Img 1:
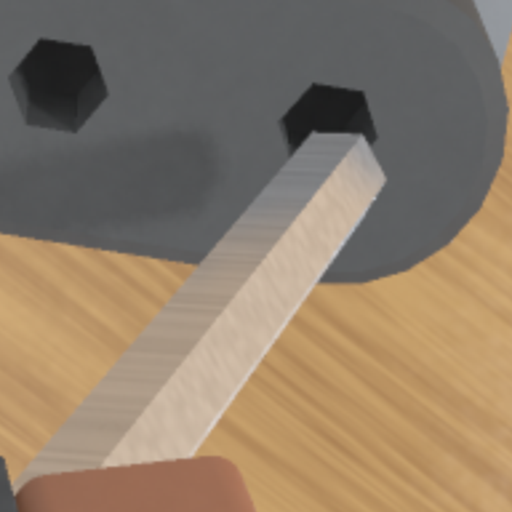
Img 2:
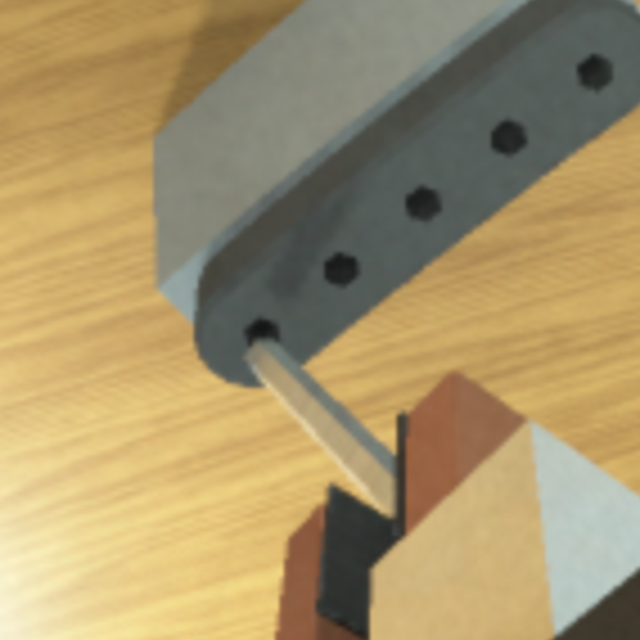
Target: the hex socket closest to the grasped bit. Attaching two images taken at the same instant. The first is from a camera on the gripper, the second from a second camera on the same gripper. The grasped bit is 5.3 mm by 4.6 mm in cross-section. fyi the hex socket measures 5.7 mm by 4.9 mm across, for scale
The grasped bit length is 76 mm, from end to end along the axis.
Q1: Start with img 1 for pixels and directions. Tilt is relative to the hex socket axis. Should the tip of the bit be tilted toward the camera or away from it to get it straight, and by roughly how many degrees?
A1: Toward the camera, 8°
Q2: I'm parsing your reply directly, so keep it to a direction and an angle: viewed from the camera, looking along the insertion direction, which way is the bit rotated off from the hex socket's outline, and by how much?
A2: counterclockwise 13°
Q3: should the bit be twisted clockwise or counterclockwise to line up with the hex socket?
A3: clockwise
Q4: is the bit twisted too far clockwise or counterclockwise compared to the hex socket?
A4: counterclockwise
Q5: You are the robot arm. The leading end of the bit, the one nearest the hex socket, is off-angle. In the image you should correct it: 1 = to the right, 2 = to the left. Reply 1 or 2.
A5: 2
